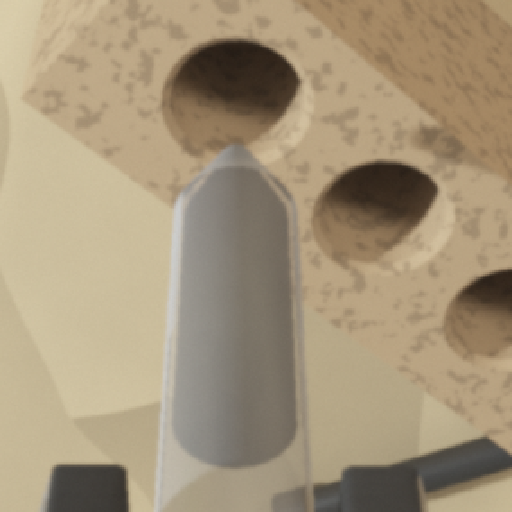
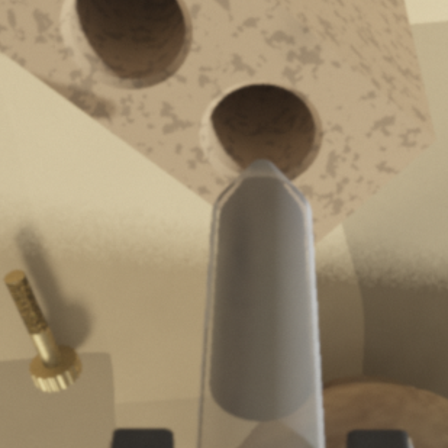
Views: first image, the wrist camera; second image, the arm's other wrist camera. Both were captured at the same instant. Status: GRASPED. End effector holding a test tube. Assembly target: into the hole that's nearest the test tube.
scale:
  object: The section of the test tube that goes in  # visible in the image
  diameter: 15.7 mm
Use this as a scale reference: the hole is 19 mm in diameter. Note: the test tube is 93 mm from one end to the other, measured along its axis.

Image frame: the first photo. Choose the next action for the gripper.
It's lined up and straight, so guide it straight in.
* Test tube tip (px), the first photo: [236, 156]
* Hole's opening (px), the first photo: [237, 105]
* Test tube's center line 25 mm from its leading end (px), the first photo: [235, 270]
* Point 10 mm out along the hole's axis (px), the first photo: [236, 143]
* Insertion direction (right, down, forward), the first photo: [0.01, -0.66, 0.75]
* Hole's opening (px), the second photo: [261, 135]
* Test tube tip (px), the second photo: [261, 169]
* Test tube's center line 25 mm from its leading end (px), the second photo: [261, 261]
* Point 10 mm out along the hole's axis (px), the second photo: [261, 167]
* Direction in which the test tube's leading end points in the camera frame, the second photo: [0.01, -0.66, 0.75]
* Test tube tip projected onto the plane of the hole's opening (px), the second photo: [261, 131]
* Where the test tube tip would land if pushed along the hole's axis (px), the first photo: [236, 110]
